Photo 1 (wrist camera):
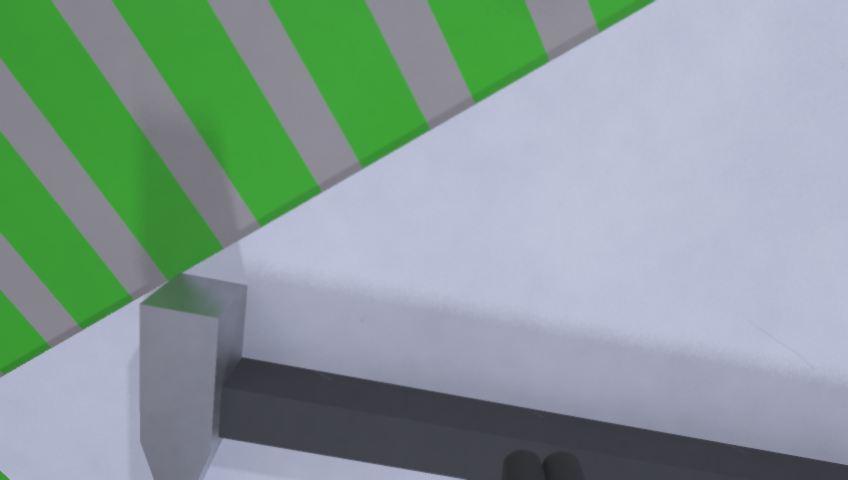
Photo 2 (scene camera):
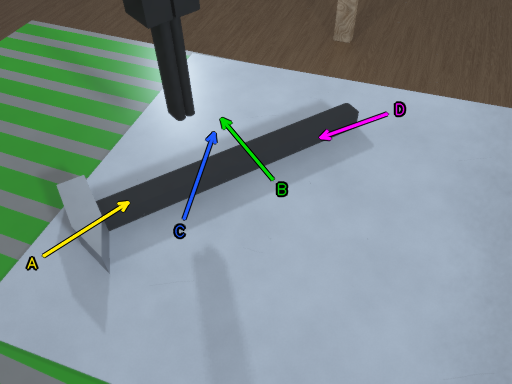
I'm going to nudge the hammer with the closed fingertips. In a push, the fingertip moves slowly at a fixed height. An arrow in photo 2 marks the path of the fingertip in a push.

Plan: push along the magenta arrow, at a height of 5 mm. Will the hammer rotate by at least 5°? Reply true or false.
false
